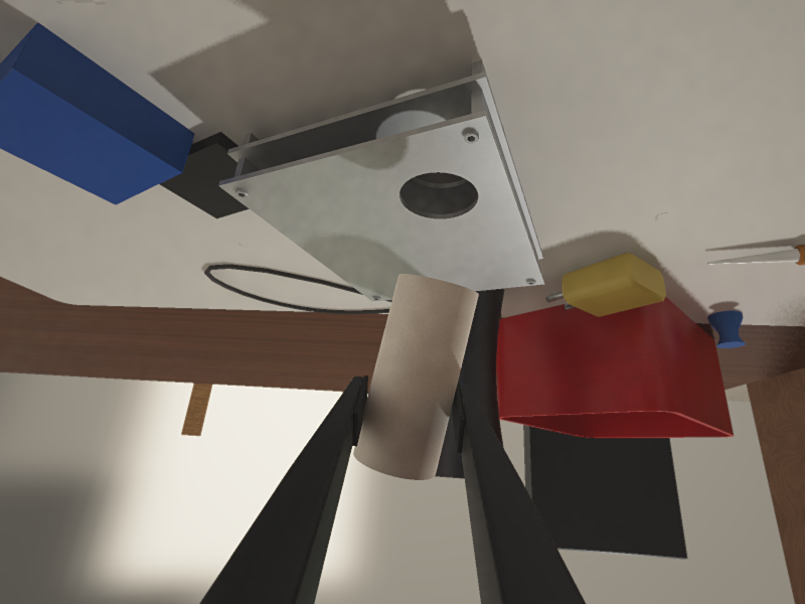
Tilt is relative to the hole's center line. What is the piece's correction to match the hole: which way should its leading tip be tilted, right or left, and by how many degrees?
Left, 11 degrees
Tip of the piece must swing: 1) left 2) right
1
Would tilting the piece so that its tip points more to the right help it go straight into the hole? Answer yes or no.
no
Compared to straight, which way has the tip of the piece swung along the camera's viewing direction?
Toward the camera
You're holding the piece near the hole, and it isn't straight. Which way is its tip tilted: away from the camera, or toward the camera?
toward
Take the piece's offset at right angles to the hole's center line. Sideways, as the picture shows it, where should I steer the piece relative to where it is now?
Further left
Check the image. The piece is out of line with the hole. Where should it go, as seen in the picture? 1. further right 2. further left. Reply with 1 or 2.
2
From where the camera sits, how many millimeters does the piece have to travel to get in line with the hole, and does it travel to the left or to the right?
1 mm, to the left
